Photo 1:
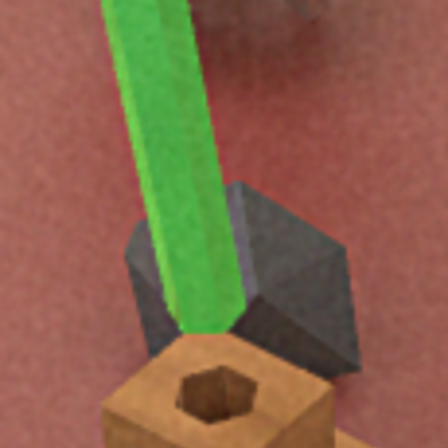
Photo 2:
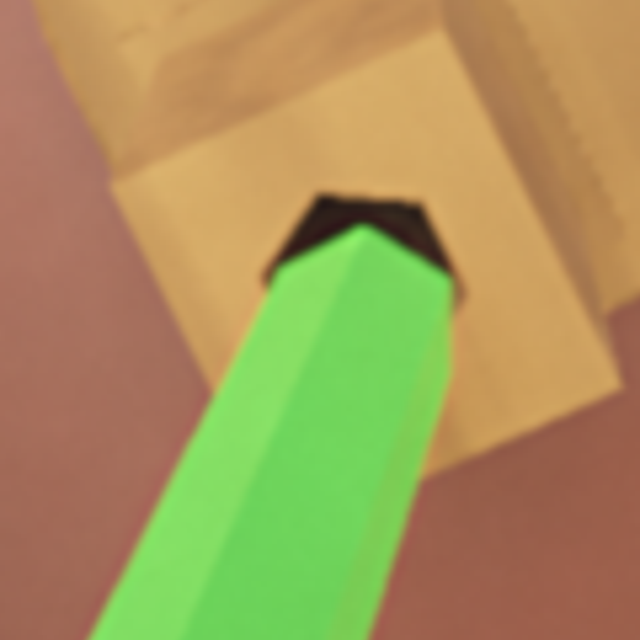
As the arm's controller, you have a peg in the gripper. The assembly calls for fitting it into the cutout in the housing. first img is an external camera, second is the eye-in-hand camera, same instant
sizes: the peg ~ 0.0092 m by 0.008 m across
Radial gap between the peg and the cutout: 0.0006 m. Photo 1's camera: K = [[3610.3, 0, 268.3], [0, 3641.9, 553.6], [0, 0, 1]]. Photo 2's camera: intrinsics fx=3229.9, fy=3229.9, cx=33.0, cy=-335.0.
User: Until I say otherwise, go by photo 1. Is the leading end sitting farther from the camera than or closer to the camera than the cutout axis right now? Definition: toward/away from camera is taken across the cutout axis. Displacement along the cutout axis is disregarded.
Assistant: Farther

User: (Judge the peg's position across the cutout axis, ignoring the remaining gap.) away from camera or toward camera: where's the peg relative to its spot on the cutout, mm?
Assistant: away from camera, 1.4 mm

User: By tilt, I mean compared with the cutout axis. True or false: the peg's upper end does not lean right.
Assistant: true

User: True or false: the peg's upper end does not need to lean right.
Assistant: false

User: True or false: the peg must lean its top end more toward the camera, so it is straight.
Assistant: False
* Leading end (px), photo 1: (207, 308)
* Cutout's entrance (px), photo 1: (216, 394)
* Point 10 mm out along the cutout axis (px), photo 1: (211, 330)
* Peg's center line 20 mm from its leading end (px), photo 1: (182, 186)
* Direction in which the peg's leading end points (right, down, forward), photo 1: [0.13, 0.62, 0.77]
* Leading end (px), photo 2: (365, 322)
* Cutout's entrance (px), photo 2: (363, 285)
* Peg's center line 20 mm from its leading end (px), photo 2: (298, 486)
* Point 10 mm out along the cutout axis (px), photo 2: (361, 340)
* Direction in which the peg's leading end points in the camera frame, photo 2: [0.24, -0.14, 0.96]
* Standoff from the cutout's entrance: 12.1 mm
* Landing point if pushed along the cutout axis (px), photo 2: (367, 258)
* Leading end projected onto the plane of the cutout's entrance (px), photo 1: (213, 387)

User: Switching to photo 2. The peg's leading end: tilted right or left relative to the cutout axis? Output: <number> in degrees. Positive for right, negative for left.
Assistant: 7

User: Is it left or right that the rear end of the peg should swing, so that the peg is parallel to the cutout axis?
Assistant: Right
